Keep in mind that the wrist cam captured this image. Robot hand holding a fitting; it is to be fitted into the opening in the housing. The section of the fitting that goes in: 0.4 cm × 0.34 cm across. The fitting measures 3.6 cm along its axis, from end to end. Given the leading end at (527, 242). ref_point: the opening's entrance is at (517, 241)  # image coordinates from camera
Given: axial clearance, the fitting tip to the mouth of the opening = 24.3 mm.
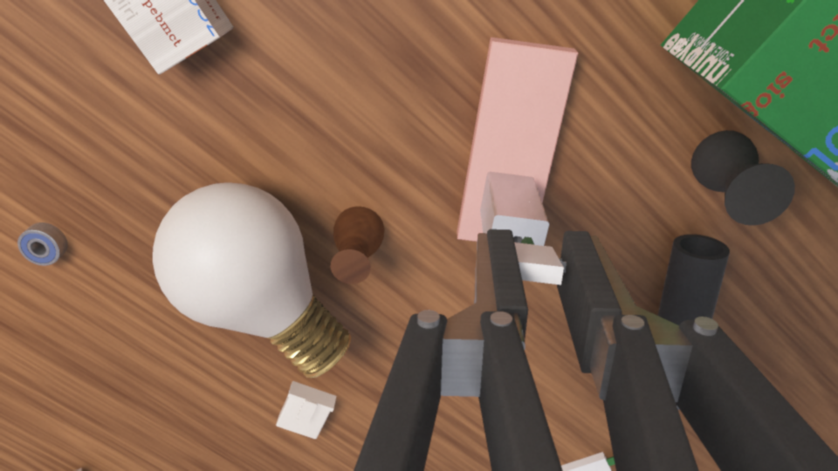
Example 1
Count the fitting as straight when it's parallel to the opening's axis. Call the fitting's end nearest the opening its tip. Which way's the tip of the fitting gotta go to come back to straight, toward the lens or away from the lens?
Toward
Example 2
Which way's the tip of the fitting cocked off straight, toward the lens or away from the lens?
Away
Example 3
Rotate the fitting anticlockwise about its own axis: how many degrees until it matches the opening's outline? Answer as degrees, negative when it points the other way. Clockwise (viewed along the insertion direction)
-2
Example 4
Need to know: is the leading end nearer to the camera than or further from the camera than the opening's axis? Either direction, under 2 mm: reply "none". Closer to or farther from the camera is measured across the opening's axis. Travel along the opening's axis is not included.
nearer
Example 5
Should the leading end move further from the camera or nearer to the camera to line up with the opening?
further
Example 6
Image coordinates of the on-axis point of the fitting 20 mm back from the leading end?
(533, 257)
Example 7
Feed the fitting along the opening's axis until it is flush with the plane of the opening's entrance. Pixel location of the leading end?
(518, 207)
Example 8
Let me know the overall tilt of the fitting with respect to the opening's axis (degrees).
17
